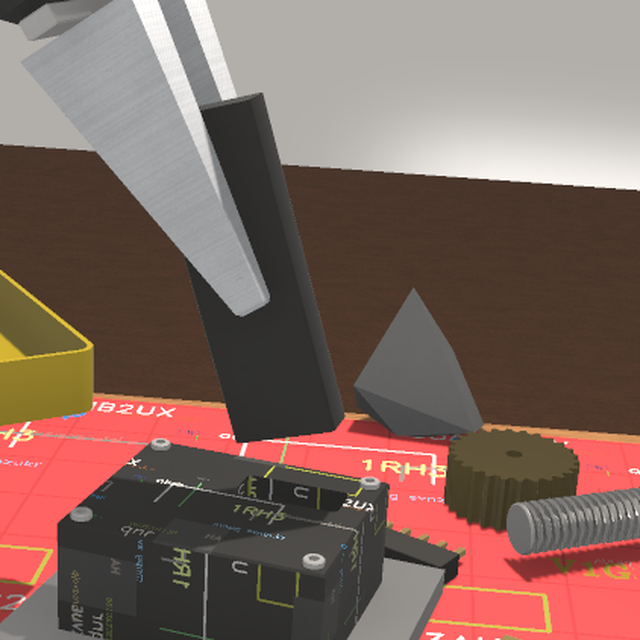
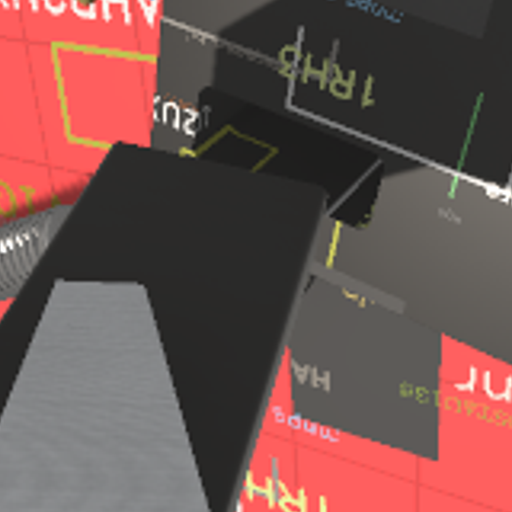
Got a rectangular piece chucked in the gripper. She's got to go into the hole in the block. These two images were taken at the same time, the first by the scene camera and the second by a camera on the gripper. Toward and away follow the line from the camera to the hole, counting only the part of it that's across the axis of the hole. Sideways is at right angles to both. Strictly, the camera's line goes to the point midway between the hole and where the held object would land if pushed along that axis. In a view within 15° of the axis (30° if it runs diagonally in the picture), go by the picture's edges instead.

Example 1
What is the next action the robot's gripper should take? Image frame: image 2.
Tilt the rectangular piece's tail end 13° up in the image and 11° farther from the camera, pivoting on its tip. Shift the rectangular piece 2.2 mm down in the image and 3.8 mm farther from the camera. Then slide it straight in.

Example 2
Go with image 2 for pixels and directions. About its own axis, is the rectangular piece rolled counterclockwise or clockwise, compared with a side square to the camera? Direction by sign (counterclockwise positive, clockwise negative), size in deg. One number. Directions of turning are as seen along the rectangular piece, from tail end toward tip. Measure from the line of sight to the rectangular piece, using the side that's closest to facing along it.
14

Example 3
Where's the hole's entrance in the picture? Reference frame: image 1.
(291, 493)

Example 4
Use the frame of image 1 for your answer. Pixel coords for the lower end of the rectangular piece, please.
(290, 429)

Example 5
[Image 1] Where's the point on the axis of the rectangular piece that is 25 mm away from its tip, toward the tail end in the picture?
(271, 356)

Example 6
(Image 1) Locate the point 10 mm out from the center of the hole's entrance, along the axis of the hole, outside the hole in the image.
(293, 465)

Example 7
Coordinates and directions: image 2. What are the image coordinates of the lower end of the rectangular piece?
(213, 201)

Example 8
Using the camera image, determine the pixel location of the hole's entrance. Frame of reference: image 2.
(283, 157)

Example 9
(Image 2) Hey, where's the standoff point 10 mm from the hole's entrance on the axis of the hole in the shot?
(254, 183)

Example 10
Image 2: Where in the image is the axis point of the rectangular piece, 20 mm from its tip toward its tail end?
(179, 274)

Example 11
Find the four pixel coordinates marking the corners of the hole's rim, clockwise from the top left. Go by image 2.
(199, 82), (386, 157), (367, 233), (191, 157)

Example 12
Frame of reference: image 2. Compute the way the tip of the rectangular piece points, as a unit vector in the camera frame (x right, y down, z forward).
[0.28, -0.58, 0.77]

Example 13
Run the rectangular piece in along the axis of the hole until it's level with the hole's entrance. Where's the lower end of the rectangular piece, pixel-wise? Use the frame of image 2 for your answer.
(287, 136)

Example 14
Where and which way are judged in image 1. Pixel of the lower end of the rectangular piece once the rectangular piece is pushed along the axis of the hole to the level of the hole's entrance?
(286, 498)
